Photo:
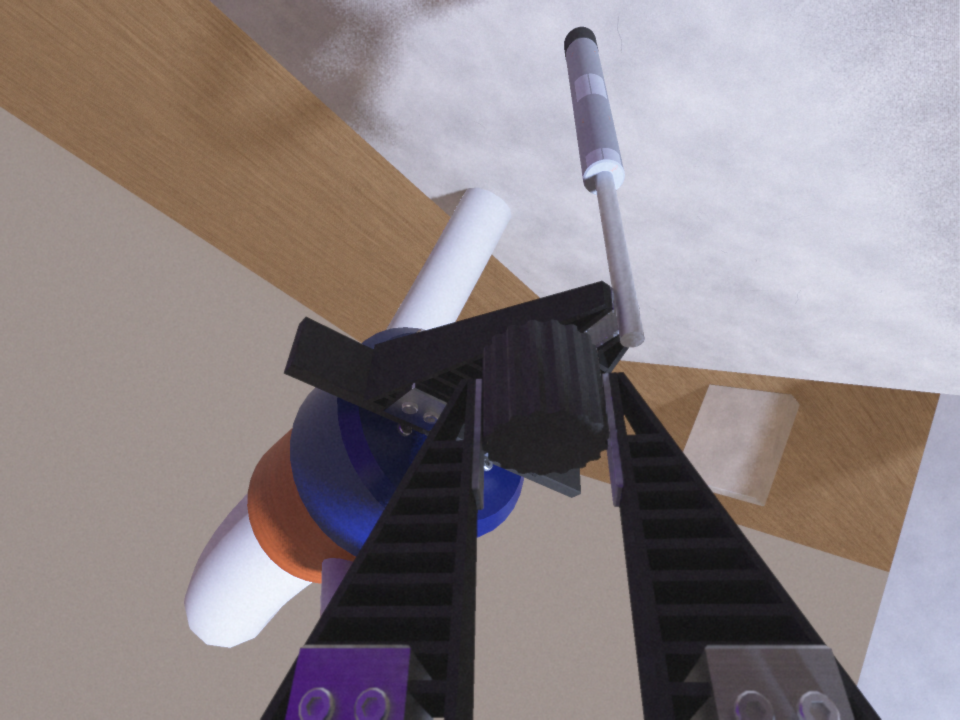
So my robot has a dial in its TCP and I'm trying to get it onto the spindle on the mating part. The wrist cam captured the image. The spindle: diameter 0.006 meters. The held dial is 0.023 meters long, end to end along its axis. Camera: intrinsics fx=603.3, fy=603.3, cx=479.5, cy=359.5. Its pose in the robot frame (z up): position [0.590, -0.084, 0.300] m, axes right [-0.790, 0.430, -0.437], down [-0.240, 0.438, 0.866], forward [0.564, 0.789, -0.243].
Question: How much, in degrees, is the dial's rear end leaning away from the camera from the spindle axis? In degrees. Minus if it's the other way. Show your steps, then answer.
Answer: Leading end at (539, 357)
20 mm back along its center line: (545, 434)
If it were straight, that would be at (542, 433)
The difference has a component of 1.4 px away from the camera
At about 2.71 px/mm, that's 1.4 / 2.71 = 0.5 mm
Its rear end leans asin(0.5 / 20) = 1° that way, so its leading end points toward the camera
Answer: 1

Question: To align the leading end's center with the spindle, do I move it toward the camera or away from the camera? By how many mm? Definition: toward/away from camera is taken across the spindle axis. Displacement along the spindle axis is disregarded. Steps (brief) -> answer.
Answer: Leading end at (539, 357), spindle at (632, 339)
Gap along the axis ≈ 14.3 mm
Pushed straight on, it lands at (537, 312)
Its miss has a component of 39.0 px toward the camera
Scale that way ≈ 2.75 px/mm
Offset = 39.0 / 2.75 = 14.2 mm
Answer: 14.2 mm away

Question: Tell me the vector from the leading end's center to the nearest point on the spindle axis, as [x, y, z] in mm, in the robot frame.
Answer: [-17.1, 18.7, -6.8]

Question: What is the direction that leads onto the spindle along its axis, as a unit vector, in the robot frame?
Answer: [0.52, 0.18, -0.83]
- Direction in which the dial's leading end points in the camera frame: [0.00, -0.78, 0.62]
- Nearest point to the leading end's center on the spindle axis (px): (640, 385)
